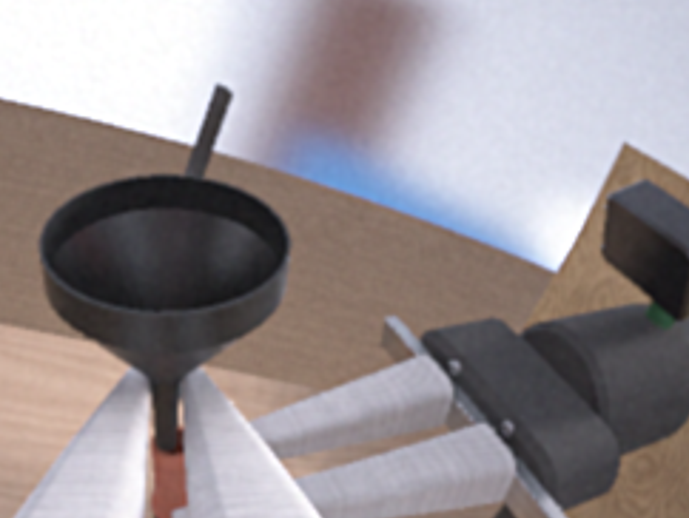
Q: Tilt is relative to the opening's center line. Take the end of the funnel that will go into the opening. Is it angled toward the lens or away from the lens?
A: Away from the lens

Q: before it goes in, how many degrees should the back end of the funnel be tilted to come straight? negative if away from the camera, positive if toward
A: -5°

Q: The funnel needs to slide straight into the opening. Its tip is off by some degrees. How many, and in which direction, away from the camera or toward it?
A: 5 degrees, away from the camera.

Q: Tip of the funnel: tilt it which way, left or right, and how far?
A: 2° to the right

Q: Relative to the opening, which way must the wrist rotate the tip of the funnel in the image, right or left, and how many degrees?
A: Right, 2 degrees

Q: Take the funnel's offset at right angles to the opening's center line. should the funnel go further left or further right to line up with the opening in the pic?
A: further right

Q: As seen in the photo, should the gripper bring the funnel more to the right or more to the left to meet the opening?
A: It should bring it more to the right.

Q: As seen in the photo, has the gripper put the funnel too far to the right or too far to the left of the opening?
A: It has put it too far to the left.
